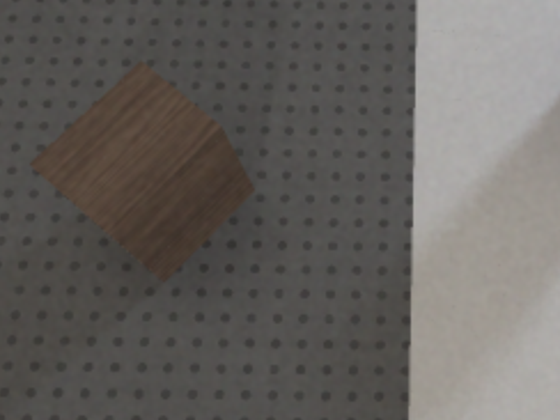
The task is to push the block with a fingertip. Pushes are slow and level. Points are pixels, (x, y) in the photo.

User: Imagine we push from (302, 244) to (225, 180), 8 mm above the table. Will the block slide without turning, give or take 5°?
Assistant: No

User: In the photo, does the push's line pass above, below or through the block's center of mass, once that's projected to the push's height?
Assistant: Above it

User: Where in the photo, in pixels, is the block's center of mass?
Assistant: (153, 178)

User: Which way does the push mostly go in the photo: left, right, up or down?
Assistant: left
